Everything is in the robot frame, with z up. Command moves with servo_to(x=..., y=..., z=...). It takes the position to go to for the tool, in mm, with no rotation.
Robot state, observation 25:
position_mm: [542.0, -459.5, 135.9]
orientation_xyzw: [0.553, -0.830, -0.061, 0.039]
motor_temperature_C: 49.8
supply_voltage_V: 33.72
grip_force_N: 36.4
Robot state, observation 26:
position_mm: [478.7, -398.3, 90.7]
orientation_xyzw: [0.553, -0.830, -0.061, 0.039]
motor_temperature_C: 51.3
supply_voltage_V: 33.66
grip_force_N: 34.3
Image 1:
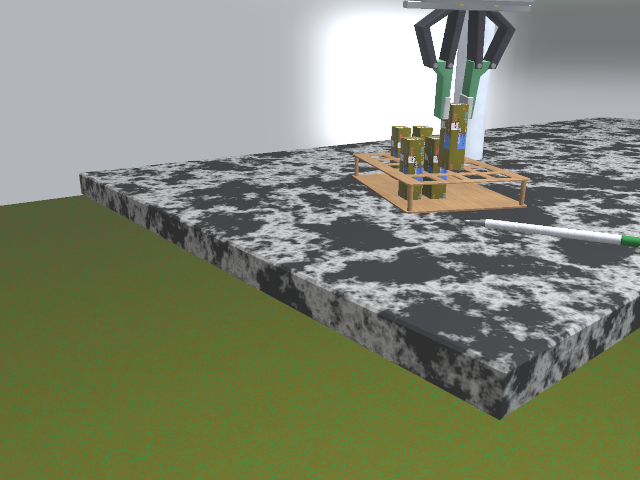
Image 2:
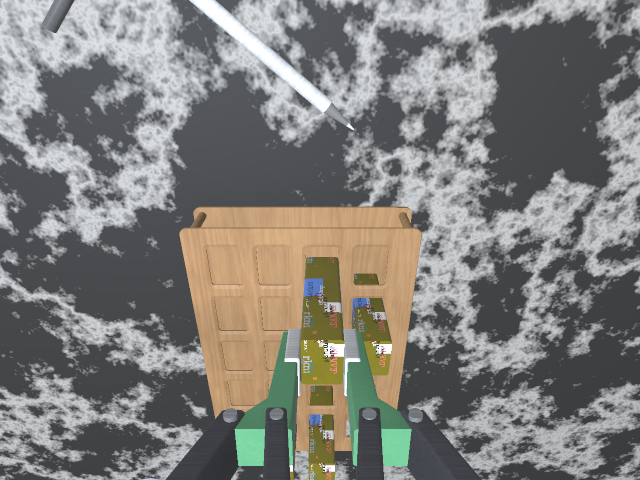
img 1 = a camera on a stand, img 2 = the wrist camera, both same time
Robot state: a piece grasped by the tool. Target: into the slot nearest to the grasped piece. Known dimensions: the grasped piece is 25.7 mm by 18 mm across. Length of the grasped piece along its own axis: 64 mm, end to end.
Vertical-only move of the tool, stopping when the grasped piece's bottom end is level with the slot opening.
servo_to(x=478.7, y=-398.3, z=80.9)
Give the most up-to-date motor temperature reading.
51.3 C
